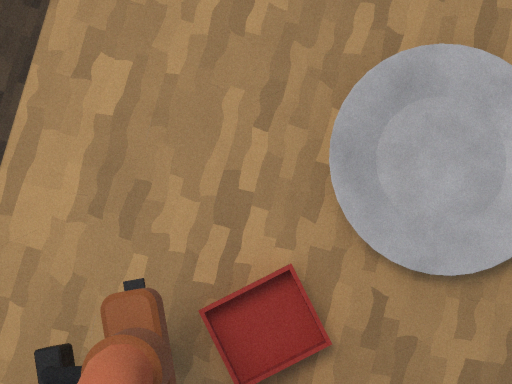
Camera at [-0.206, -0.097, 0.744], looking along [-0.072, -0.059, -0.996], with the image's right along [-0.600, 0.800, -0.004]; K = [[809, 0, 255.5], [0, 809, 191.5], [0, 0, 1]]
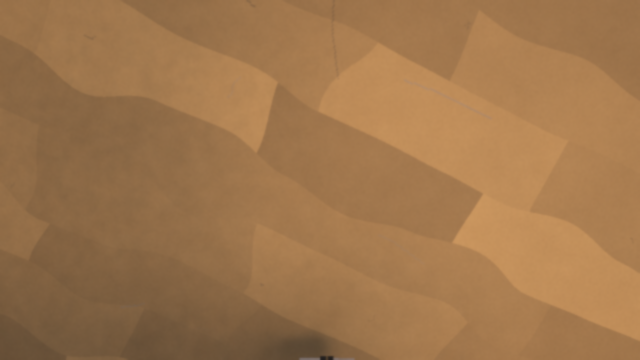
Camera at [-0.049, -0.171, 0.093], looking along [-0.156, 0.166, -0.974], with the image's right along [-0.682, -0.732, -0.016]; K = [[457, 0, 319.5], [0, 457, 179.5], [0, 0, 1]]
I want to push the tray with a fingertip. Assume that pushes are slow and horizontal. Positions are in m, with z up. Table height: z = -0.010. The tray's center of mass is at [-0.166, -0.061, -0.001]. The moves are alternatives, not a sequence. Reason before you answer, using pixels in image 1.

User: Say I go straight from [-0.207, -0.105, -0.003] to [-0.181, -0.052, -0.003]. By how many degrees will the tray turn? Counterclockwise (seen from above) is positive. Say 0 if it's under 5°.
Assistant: Center of mass: [264, 326]
Path: [253, 260] to [282, 319]
Looking along the push, its line passes 0.017 m left of the center of mass.
Pushing on the left turns it clockwise.
Answer: -26

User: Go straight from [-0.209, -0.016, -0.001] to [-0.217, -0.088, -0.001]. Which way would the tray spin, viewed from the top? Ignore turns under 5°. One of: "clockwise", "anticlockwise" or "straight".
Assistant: Center of mass: [264, 326]
Path: [332, 318] to [274, 263]
Looking along the push, its line passes 0.047 m right of the center of mass.
Pushing on the right turns it counterclockwise.
Answer: anticlockwise
